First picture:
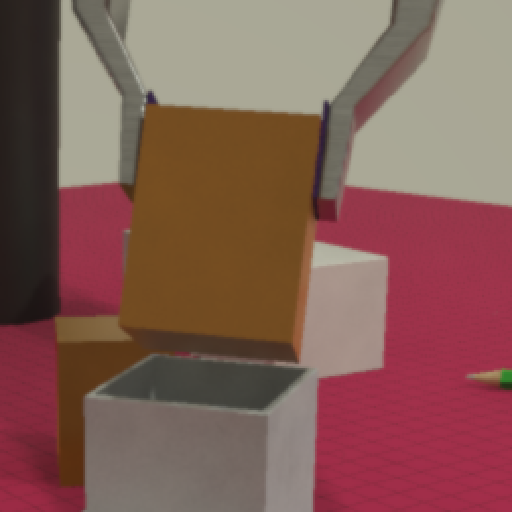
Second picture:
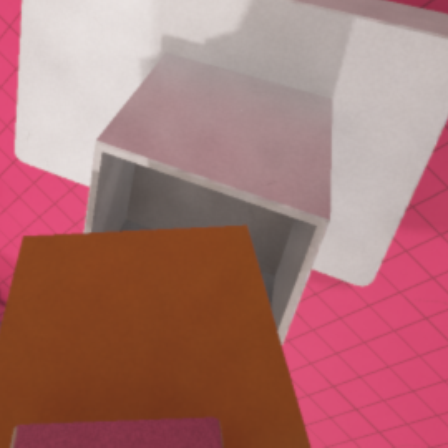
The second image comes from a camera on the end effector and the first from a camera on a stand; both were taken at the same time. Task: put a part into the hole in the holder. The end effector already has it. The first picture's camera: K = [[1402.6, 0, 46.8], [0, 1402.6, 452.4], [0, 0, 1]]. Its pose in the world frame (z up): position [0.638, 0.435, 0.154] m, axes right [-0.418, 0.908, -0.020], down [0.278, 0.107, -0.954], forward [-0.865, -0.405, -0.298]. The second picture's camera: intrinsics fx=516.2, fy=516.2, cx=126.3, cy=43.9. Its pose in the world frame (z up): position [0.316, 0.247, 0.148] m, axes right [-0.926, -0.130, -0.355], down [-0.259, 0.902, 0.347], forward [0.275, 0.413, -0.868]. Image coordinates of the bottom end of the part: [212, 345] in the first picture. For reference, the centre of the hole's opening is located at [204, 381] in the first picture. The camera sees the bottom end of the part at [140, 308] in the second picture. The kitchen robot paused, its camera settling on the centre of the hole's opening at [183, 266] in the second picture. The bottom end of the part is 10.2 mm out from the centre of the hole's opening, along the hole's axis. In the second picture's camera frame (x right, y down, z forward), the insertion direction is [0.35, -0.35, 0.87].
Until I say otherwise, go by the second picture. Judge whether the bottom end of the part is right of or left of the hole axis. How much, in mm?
Left, 5 mm
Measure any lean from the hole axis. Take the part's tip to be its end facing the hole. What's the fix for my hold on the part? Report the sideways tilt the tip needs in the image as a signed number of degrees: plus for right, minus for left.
21°
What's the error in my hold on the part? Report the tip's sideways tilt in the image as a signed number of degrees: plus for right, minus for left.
-21°
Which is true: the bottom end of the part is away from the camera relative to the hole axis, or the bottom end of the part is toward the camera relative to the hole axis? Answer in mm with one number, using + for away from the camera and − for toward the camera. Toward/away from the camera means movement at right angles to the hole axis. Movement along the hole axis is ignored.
4
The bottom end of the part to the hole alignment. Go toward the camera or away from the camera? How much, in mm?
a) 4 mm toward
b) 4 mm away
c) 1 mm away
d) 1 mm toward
a
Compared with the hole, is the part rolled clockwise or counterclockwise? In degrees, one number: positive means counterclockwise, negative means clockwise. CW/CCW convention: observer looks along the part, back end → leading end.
11
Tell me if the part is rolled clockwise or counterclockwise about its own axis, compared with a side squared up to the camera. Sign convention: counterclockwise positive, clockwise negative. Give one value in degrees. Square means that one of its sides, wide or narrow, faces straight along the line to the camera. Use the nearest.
2
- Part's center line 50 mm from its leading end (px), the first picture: [238, 137]
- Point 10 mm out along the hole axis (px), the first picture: [205, 340]
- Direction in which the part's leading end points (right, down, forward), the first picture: [-0.13, 0.99, -0.03]
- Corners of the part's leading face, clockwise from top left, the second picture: [22, 235], [247, 224], [241, 371], [51, 379]
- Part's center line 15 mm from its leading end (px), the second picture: [142, 389]
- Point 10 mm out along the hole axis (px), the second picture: [169, 305]
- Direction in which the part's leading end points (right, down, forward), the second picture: [0.00, -0.41, 0.91]
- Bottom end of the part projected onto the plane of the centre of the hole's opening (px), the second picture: [156, 269]
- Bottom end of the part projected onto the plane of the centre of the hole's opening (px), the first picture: [212, 387]
